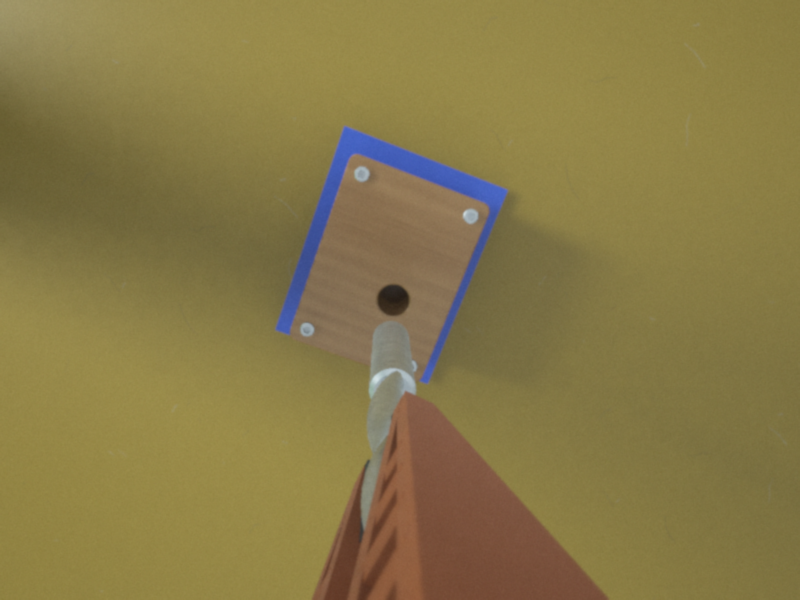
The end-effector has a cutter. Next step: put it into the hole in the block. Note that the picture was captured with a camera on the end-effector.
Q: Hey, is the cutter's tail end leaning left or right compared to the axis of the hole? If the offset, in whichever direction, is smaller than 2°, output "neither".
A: neither
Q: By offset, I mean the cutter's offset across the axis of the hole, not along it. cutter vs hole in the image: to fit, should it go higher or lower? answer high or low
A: high
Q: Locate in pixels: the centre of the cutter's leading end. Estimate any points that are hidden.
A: (390, 337)
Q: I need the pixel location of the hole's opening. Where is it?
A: (393, 300)
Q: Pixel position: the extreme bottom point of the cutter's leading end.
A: (390, 350)
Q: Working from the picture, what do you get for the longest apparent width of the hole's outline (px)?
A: 33
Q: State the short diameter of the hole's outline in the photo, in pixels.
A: 31
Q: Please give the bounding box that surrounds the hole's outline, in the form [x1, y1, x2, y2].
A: [377, 284, 409, 316]
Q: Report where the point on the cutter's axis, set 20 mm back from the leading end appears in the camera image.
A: (391, 362)
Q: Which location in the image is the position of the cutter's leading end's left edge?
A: (376, 337)
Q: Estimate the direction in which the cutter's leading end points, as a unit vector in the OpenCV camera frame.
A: [-0.02, -0.24, 0.97]
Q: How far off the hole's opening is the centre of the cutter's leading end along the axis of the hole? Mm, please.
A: Unclear from nearly end-on: probably 34 to 53 mm. A look from the side would help.
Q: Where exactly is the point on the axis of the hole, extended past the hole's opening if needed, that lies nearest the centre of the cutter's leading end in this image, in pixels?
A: (392, 332)
